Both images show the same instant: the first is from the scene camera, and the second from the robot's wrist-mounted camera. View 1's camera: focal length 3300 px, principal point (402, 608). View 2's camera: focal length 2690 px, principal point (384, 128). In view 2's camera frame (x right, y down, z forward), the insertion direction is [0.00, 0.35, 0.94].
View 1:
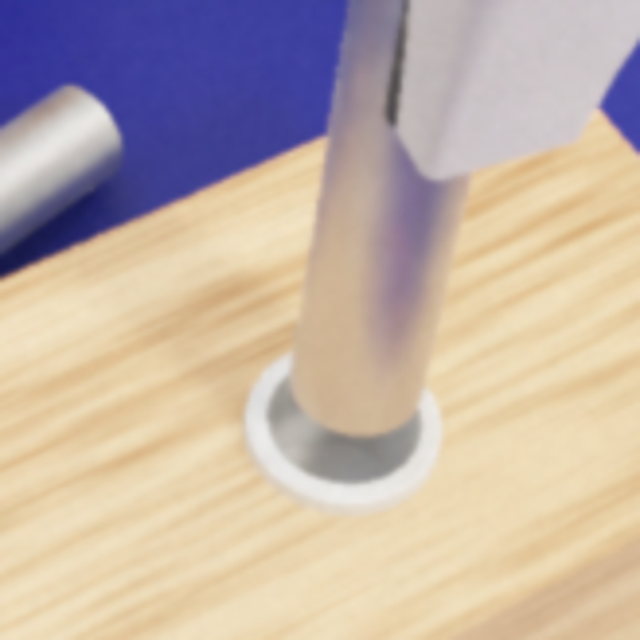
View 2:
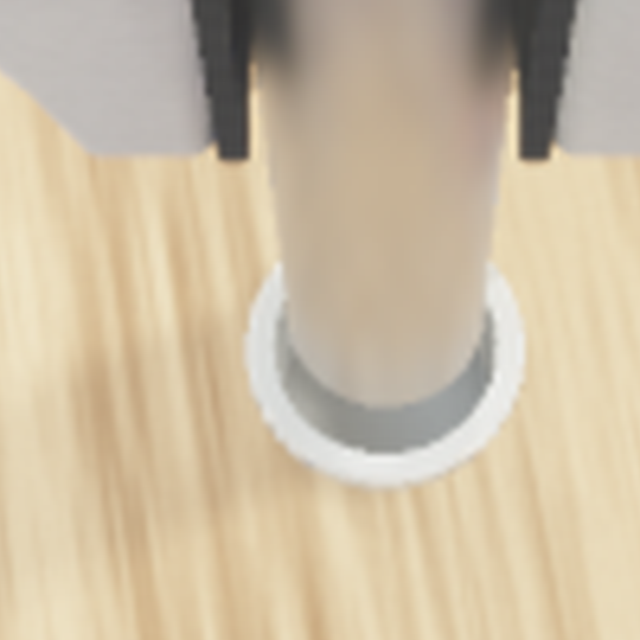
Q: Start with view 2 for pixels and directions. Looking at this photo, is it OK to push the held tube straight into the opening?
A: Yes. It's lined up and straight, so push it straight in.
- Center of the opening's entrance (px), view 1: (344, 420)
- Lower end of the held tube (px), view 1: (357, 379)
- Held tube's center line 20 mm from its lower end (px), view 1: (383, 240)
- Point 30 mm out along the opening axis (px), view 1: (383, 213)
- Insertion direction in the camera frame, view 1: [-0.13, 0.53, 0.84]
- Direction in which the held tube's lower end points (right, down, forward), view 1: [-0.13, 0.53, 0.84]
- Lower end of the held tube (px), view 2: (385, 310)
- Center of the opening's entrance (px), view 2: (385, 344)
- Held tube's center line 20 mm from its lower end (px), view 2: (384, 208)
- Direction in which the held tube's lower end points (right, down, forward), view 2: [0.00, 0.35, 0.94]
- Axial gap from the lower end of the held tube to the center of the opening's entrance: 6.1 mm
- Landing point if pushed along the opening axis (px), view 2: (385, 336)
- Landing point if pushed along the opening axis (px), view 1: (349, 418)
